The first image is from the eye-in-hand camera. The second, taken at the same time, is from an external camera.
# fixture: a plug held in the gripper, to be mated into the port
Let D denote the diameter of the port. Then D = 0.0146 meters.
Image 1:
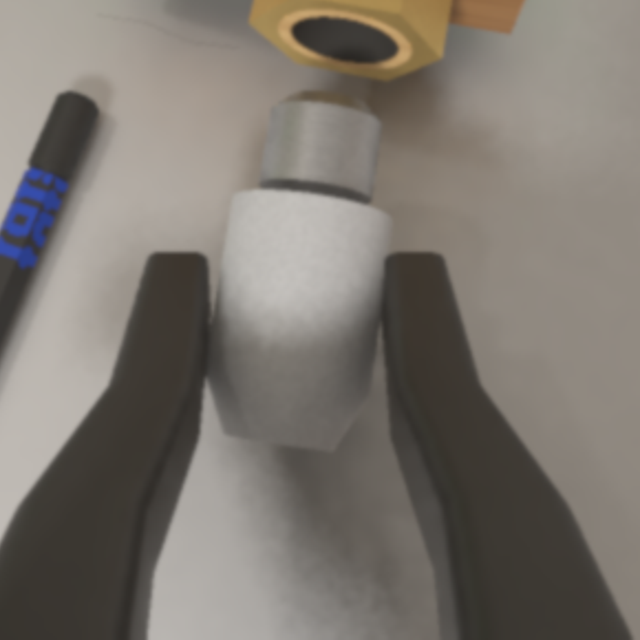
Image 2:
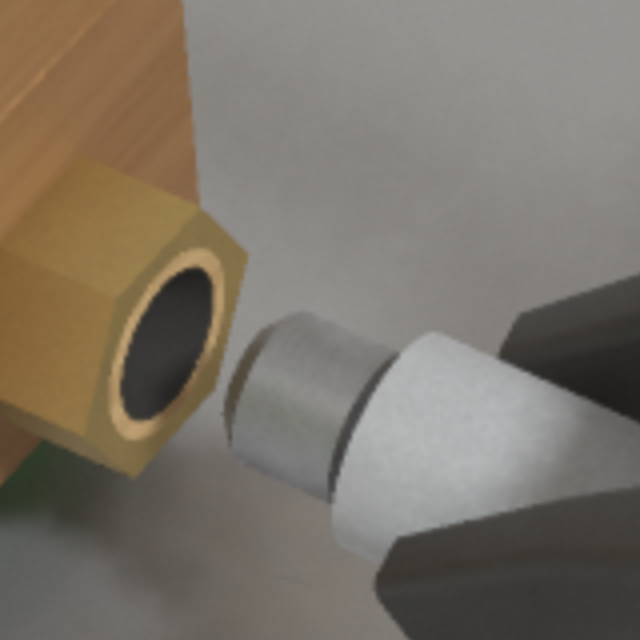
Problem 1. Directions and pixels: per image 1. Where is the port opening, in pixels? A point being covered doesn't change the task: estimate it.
(344, 40)

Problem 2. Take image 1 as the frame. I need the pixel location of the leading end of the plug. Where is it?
(328, 102)

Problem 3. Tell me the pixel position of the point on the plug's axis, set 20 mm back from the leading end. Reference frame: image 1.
(305, 257)

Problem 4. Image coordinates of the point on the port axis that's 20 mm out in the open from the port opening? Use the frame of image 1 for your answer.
(315, 184)

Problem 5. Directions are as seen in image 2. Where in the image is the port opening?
(167, 344)

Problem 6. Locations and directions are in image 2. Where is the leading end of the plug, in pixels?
(252, 377)

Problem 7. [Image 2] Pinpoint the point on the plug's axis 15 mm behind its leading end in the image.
(401, 445)

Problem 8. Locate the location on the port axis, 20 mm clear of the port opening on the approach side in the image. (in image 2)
(357, 428)

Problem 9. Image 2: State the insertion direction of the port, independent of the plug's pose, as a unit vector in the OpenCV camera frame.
[-0.82, -0.41, 0.40]

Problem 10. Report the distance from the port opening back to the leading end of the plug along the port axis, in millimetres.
9.3

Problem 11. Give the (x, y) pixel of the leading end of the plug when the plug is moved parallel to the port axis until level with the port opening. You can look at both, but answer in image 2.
(164, 338)

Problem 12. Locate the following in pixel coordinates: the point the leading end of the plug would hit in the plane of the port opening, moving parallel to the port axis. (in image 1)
(342, 37)

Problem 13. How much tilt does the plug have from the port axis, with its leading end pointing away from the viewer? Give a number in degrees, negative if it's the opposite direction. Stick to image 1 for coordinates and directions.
-4

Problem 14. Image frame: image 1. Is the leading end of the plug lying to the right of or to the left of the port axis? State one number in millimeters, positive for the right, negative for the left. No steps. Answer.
-0.4

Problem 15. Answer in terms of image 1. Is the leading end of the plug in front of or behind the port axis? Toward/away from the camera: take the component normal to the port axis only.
in front

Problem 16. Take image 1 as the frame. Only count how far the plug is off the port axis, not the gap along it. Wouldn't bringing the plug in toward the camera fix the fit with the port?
No

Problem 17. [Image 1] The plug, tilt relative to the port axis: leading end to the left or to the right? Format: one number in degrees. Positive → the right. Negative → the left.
-3

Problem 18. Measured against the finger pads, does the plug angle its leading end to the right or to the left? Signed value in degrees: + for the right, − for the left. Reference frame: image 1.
+8
